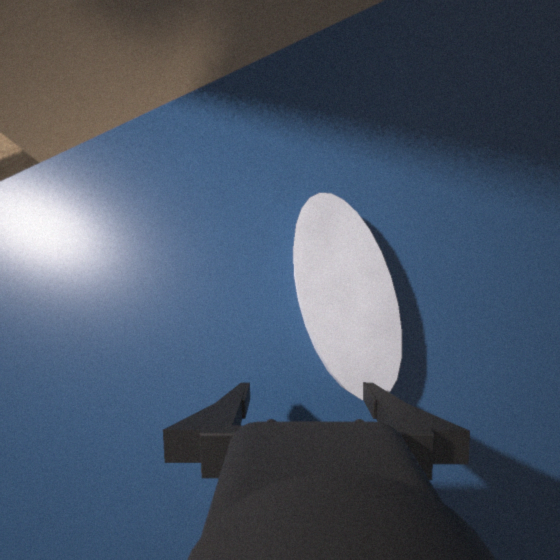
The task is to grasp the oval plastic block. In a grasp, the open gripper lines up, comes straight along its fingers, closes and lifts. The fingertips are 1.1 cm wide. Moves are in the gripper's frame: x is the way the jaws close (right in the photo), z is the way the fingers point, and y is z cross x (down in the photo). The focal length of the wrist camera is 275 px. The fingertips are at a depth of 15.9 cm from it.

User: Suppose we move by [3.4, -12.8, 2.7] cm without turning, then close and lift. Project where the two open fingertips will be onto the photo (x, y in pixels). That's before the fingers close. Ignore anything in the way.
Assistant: [305, 177] and [408, 174]

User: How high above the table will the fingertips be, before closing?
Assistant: 4.1 cm

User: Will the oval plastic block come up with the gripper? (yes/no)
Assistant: no
